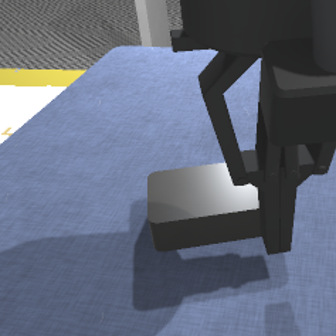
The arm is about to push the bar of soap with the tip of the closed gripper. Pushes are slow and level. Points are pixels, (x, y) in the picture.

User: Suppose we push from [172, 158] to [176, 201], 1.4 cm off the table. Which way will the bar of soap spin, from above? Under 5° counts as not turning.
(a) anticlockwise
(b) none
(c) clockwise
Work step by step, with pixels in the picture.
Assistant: In the picture, it goes mostly down.
The center of mass is at [212, 202].
The push's line passes left of the center of mass.
Pushing down, left of the center of mass, turns it counterclockwise.
Answer: a
